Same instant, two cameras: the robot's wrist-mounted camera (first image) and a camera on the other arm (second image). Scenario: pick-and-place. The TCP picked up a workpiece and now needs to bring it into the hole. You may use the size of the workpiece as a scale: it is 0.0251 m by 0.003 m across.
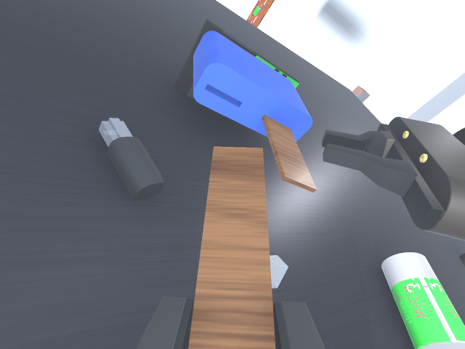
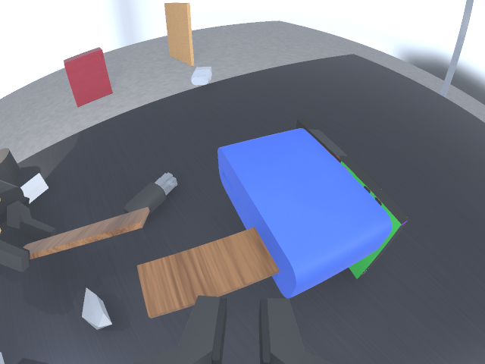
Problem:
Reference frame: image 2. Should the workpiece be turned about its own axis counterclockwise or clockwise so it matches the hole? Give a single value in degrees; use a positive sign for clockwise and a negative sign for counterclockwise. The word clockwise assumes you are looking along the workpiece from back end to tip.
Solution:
33
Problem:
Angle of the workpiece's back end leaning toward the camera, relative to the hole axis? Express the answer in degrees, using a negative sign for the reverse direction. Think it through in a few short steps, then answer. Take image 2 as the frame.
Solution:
If it were straight, the workpiece would be seen about 97° from end-on
It's seen about 105° from end-on
Its back end leans 105 - 97 = 8° away from the camera, so its tip points toward the camera
So: -8
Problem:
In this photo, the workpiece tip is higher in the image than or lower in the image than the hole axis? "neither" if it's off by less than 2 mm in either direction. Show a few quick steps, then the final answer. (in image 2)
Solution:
Tip at (145, 216), hole at (229, 184)
Gap along the axis ≈ 49.2 mm
Pushed straight in, it lands at (232, 189)
Its miss has a component of 5.5 px down in the image
Scale that way ≈ 1.8 px/mm
Offset = 5.5 / 1.8 = 3.1 mm
So: lower
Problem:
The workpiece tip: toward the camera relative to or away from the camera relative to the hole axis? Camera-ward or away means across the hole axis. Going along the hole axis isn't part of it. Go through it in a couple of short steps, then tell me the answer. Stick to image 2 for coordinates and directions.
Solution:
Image 2: tip at (145, 216), hole at (229, 184)
Image 1: tip at (238, 149), hole at (224, 96)
Let g be the gap along the axis, d the offset away from image 2's camera, and s the offset downward in image 2
s ≈ 3.1 mm
In image 2 it looks 47.2 mm out along the axis: 0.97 g + 0.24 d = 47.2
In image 1 it looks 2.9 mm across the axis (right is positive): -0.99 d + 0.14 s = 2.9
Solving: g = 49.3 mm, d = -2.5 mm
So: toward
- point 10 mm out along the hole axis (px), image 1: (225, 104)
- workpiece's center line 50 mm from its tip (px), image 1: (235, 238)
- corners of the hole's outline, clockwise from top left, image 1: (207, 83), (242, 102), (239, 107), (204, 89)
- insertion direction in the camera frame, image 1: [-0.10, -0.72, 0.68]
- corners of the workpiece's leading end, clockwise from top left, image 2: (148, 206), (149, 211), (142, 227), (140, 222)
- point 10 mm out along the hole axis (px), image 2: (212, 190)
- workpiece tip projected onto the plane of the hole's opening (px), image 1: (229, 99)
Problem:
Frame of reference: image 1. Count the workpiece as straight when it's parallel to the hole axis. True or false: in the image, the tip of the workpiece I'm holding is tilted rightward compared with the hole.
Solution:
True
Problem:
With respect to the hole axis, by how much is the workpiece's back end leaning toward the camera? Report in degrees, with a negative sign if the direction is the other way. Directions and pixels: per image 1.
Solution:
-1
